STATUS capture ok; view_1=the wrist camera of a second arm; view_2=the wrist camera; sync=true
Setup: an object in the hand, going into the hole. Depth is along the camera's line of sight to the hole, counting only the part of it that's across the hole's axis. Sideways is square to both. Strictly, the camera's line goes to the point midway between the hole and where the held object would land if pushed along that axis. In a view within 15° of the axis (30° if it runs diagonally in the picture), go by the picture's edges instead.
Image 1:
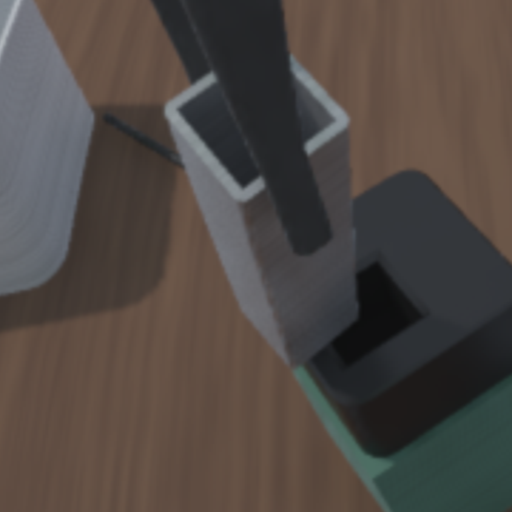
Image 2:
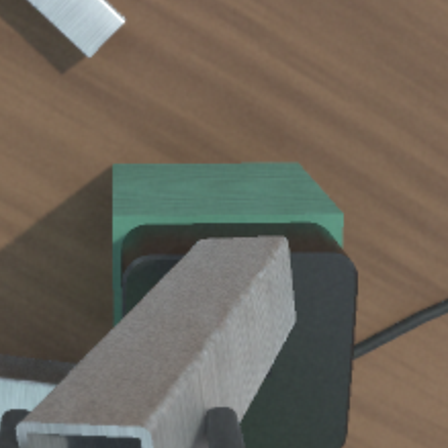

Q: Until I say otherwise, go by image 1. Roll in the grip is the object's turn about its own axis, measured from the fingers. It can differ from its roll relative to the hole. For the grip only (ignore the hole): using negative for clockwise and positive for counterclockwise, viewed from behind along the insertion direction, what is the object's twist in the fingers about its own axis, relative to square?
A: 8°
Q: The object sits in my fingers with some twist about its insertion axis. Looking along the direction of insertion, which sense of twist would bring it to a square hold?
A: Clockwise
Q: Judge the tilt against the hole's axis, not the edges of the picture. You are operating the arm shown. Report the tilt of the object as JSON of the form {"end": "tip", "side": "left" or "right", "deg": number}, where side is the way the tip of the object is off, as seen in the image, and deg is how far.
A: {"end": "tip", "side": "left", "deg": 5}
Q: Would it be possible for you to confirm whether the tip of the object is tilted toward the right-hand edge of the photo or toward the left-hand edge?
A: It is tilted toward the left-hand edge.
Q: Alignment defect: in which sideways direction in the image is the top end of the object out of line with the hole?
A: Right
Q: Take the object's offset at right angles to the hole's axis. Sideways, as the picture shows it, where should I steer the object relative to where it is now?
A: Further right
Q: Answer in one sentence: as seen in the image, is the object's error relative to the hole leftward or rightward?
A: Its error is leftward.
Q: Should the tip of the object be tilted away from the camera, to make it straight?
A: No
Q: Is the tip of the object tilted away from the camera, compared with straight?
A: Yes
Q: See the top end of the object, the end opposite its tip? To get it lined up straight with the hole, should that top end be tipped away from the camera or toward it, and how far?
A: Away from the camera, 20 degrees.
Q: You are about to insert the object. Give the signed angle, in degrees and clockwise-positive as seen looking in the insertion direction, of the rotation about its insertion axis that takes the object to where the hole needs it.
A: +8°
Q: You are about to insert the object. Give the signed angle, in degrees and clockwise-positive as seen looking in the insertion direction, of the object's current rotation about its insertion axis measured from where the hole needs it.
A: -8°
